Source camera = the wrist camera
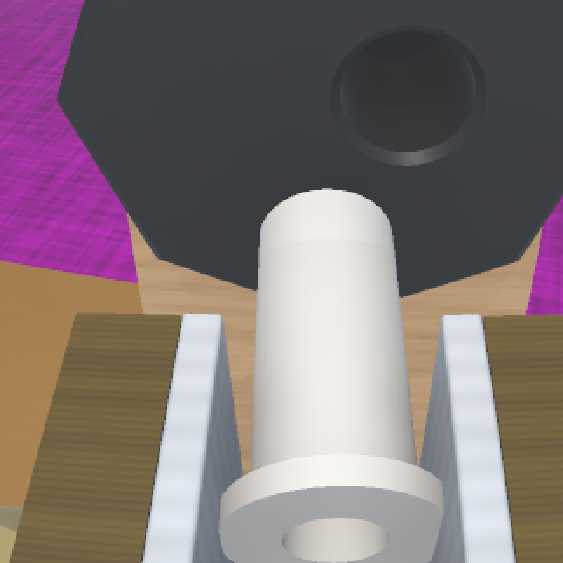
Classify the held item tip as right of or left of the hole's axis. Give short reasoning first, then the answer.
Tip at [326, 239], hole at [409, 98]
Gap along the axis ≈ 6.6 mm
Pushed straight in, it lands at [326, 191]
Its miss has a component of 88.4 px left
Scale that way ≈ 12.23 px/mm
Offset = 88.4 / 12.23 = 7.2 mm
So: left
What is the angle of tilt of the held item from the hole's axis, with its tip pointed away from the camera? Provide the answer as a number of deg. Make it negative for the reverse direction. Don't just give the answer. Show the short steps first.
Tip at [326, 239]
20 mm back along its center line: [333, 461]
If it were straight, that would be at [322, 438]
The difference has a component of 26.4 px away from the camera
At about 9.98 px/mm, that's 26.4 / 9.98 = 2.6 mm
Its rear end leans asin(2.6 / 20) = 7° that way, so its tip points toward the camera
So: -7
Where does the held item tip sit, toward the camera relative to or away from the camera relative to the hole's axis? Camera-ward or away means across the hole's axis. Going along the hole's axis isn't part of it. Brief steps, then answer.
Tip at [326, 239], hole at [409, 98]
Gap along the axis ≈ 6.6 mm
Pushed straight in, it lands at [326, 191]
Its miss has a component of 87.5 px away from the camera
Scale that way ≈ 10.45 px/mm
Offset = 87.5 / 10.45 = 8.4 mm
So: away
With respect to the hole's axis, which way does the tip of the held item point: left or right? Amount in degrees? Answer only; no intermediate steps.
left, 1°
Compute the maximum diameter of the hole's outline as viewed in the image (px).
137 px
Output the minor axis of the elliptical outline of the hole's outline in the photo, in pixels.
120 px
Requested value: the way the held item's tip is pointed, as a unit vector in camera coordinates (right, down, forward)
[0.01, -0.65, 0.76]
